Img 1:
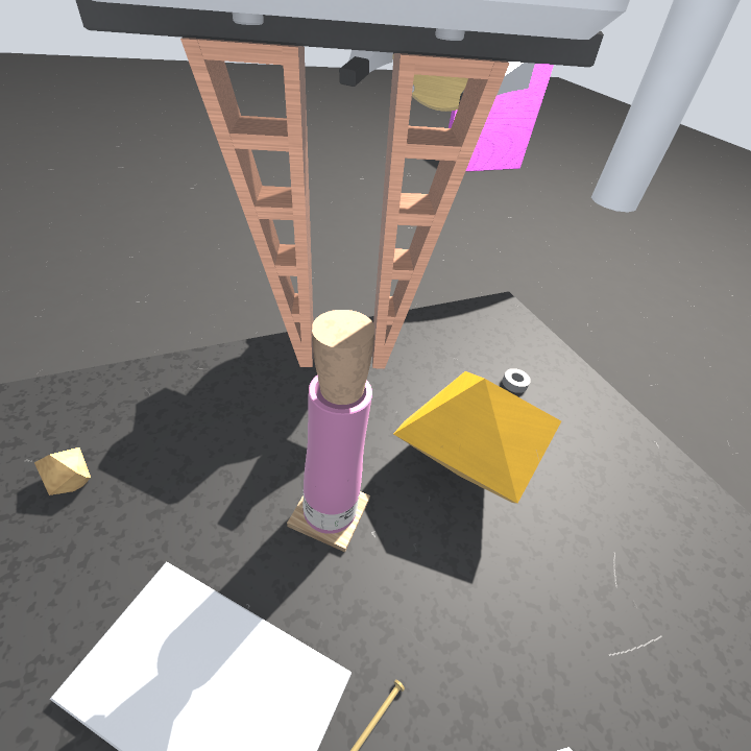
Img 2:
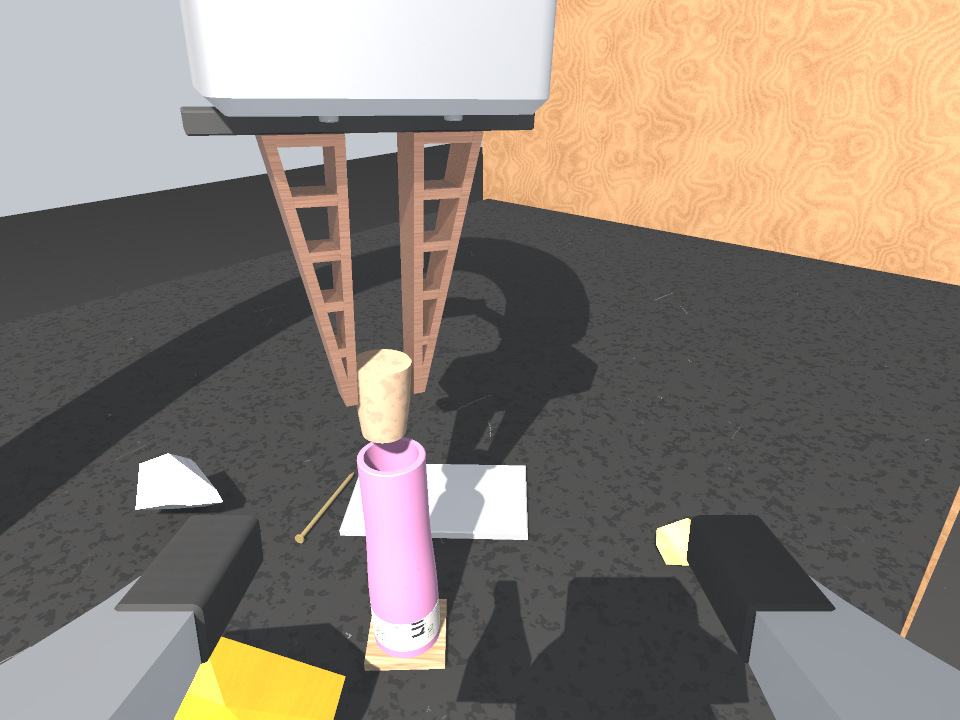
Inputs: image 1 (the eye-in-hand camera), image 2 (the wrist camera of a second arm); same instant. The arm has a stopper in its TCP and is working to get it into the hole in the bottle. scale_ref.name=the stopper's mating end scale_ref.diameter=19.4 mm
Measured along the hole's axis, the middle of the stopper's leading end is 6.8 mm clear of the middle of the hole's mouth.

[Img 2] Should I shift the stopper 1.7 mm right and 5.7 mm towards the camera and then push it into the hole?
Not yet. Swing the stopper's rear end 3° left, pivoting on its lower end. Then make that move, and guide it straight in.
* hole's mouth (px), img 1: (340, 389)
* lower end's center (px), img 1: (342, 388)
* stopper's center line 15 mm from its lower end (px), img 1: (342, 358)
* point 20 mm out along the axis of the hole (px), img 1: (344, 351)
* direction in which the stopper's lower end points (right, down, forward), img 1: [-0.07, 0.72, 0.69]
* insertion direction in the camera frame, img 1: [-0.12, 0.71, 0.69]
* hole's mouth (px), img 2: (391, 454)
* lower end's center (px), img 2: (384, 431)
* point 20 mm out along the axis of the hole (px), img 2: (386, 407)
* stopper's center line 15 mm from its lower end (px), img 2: (382, 395)
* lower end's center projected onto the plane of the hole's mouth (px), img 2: (385, 446)
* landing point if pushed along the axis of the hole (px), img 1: (341, 401)
